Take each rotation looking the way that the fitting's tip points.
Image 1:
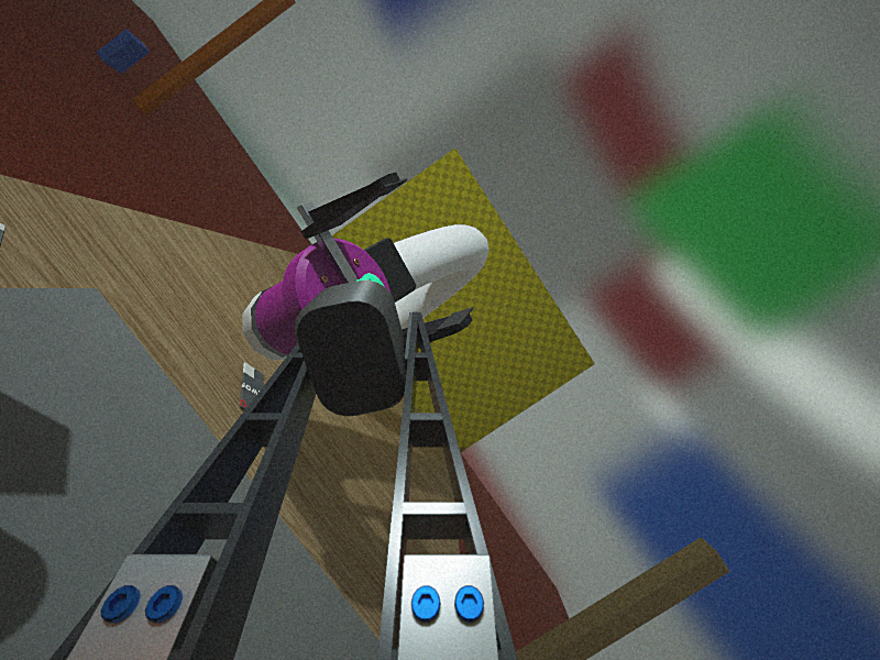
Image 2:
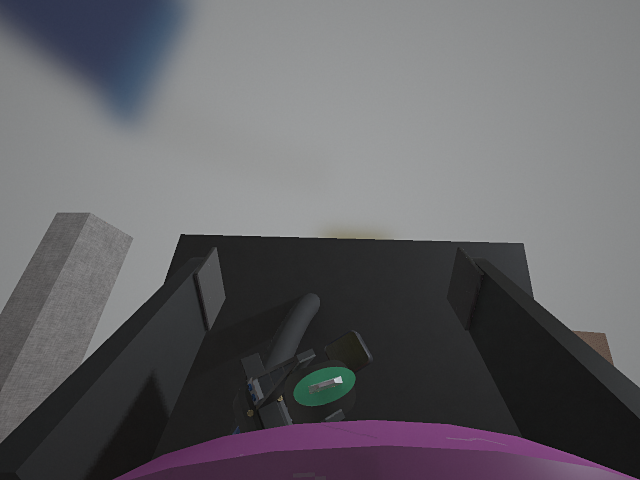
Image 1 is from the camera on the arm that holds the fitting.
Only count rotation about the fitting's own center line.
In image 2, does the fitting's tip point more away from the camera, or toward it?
toward
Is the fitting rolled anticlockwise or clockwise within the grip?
anticlockwise
